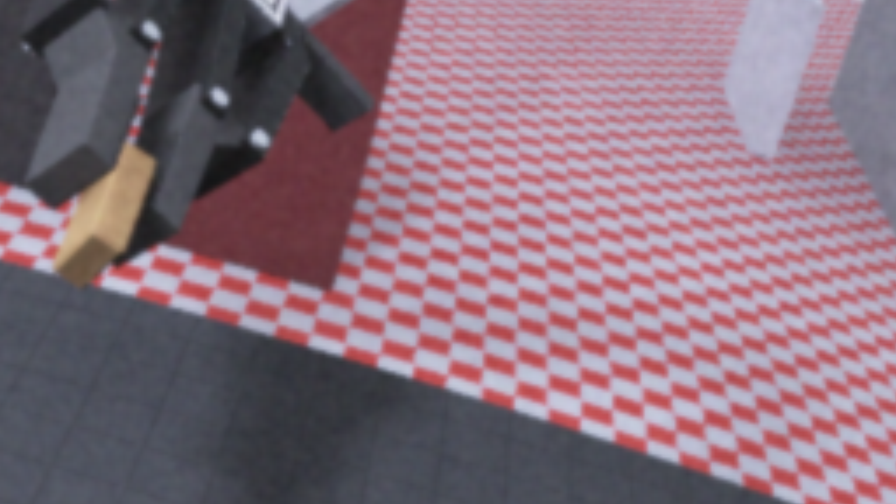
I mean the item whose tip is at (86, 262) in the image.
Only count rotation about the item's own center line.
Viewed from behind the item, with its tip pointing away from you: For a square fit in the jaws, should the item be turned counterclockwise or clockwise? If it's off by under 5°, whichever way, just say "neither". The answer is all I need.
Counterclockwise
